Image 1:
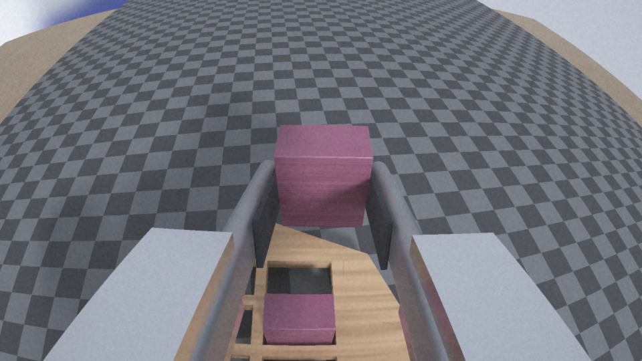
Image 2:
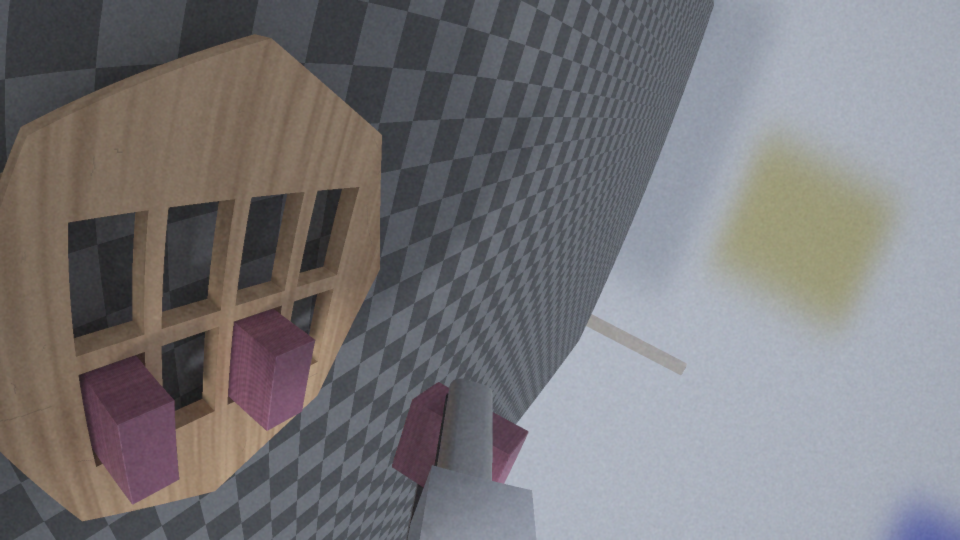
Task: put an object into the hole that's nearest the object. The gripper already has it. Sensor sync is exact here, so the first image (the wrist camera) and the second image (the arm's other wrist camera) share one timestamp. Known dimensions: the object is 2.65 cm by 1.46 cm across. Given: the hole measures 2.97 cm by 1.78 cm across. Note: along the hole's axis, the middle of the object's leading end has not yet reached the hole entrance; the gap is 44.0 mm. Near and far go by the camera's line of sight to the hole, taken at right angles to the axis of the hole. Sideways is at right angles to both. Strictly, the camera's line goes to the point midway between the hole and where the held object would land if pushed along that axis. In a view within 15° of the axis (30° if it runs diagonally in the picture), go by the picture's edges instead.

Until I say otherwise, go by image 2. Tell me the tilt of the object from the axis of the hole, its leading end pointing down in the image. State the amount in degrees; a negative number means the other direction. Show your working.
Leading end at [414, 424]
30 mm back along its center line: [500, 475]
If it were straight, that would be at [499, 478]
The difference has a component of 3.5 px up in the image
At about 3.44 px/mm, that's 3.5 / 3.44 = 1.0 mm
Its back end leans asin(1.0 / 30) = 2° that way, so its leading end points down in the image
Answer: 2
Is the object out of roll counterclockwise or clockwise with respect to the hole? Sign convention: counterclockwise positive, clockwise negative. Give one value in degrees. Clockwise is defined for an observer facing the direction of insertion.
-3
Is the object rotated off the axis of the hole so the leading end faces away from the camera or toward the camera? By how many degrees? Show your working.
If it were straight, the object would be seen about 74° from end-on
It's seen about 72° from end-on
Its back end leans 74 - 72 = 2° toward the camera, so its leading end points away from the camera
Answer: 2° away
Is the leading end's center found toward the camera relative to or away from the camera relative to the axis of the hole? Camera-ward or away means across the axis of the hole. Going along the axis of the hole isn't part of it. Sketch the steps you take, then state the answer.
Image 2: leading end at [414, 424], hole at [306, 334]
Image 1: leading end at [322, 210], hole at [299, 278]
Let g be the gap along the axis, d the offset away from image 2's camera, and s the offset downward in image 2
s ≈ 4.0 mm
In image 2 it looks 41.5 mm out along the axis: 0.85 g + 0.53 d - 0.01 s = 41.5
In image 1 it looks 8.2 mm across the axis (right is positive): 0.66 d + 0.75 s = 8.2
Solving: g = 44.0 mm, d = 7.9 mm
Answer: away
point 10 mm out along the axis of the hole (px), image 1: [299, 267]
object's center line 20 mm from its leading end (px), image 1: [323, 168]
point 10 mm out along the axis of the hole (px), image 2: [328, 350]
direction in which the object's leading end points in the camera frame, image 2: [-0.85, -0.40, 0.34]
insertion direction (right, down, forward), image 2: [-0.84, -0.44, 0.32]
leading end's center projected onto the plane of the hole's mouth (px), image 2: [309, 351]
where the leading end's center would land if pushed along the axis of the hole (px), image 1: [317, 271]
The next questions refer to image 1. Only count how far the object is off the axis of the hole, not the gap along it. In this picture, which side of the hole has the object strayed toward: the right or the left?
It has strayed toward the right.
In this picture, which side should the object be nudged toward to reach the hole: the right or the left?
It should be nudged toward the left.
